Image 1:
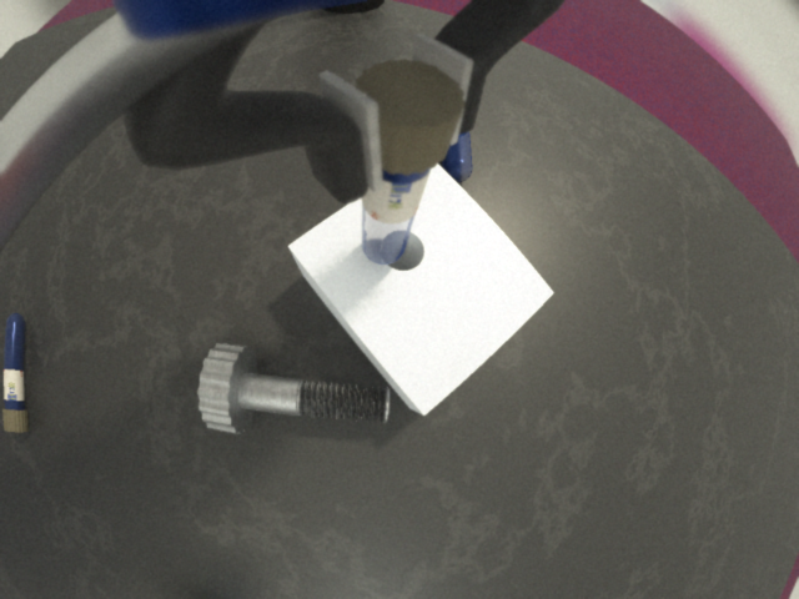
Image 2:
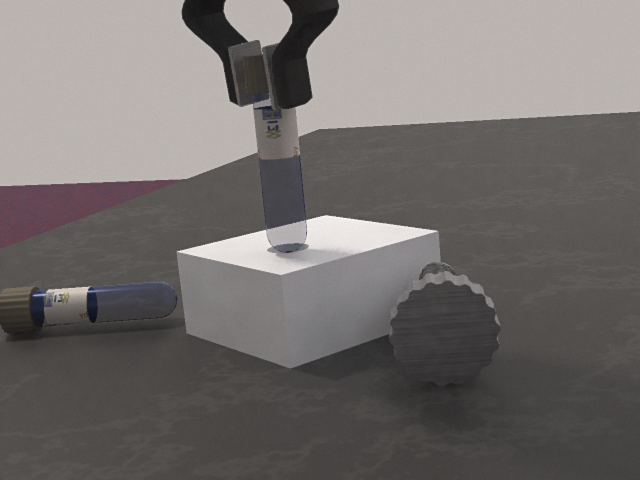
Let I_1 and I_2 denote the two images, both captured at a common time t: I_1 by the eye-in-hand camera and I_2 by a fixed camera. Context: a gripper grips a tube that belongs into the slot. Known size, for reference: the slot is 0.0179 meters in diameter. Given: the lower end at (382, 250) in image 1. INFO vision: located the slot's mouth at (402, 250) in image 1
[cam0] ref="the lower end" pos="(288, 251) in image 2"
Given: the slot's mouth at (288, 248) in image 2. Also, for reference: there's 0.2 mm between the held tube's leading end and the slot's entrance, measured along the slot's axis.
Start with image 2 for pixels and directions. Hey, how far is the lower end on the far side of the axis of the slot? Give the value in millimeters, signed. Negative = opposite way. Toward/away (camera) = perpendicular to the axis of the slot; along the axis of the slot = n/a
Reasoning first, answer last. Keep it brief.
Image 2: lower end at (288, 251), slot at (288, 248)
Image 1: lower end at (382, 250), slot at (402, 250)
Let g be the gap along the axis, d the offset away from image 2's camera, and s the offset to the right in image 2
s ≈ 0.2 mm
In image 2 it looks -1.6 mm out along the axis: 0.98 g + 0.21 d = -1.6
In image 1 it looks -7.6 mm across the axis (right is positive): 0.94 d + 0.34 s = -7.6
Solving: g = 0.1 mm, d = -8.2 mm
Answer: -8.2
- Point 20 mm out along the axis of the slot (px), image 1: (409, 227)
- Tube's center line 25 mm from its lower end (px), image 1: (387, 221)
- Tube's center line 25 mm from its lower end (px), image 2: (282, 192)
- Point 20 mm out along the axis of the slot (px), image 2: (283, 201)
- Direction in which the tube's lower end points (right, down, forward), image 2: [0.09, 0.97, 0.21]
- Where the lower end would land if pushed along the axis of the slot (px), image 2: (288, 252)
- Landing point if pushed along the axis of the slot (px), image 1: (382, 250)

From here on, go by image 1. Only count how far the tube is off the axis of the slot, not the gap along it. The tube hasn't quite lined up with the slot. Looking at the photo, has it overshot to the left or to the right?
It has overshot to the left.

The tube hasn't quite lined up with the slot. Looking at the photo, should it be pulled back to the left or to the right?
It should be pulled back to the right.
